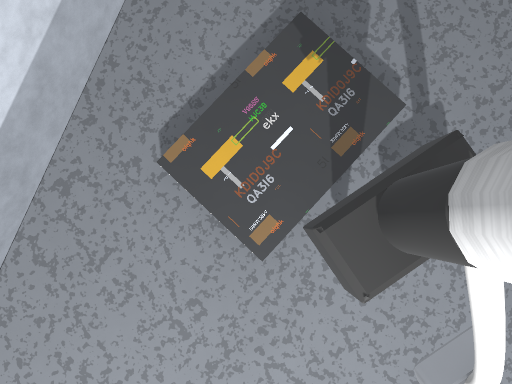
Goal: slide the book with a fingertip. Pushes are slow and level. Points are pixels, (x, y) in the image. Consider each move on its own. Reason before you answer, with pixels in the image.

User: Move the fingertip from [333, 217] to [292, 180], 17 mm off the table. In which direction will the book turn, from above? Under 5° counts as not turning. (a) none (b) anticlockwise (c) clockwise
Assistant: Center of mass: [281, 135]
Looking along the push, its line passes 26 mm left of the center of mass.
Pushing on the left turns it clockwise.
Answer: c

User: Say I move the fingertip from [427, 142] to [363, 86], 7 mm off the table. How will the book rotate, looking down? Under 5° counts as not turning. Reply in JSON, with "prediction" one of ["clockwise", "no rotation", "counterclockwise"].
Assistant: Center of mass: [281, 135]
Looking along the push, its line passes 95 mm right of the center of mass.
Pushing on the right turns it counterclockwise.
Answer: {"prediction": "counterclockwise"}

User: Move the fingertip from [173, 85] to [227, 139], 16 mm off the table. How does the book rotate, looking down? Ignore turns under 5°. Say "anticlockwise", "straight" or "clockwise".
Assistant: Center of mass: [281, 135]
Looking along the push, its line passes 40 mm right of the center of mass.
Pushing on the right turns it counterclockwise.
Answer: anticlockwise

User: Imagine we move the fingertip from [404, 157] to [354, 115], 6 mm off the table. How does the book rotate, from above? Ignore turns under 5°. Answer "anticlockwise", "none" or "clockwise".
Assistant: Center of mass: [281, 135]
Looking along the push, its line passes 65 mm right of the center of mass.
Pushing on the right turns it counterclockwise.
Answer: anticlockwise

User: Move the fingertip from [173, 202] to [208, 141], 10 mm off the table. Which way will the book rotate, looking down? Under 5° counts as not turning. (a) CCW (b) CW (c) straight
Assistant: Center of mass: [281, 135]
Looking along the push, its line passes 60 mm left of the center of mass.
Pushing on the left turns it clockwise.
Answer: b
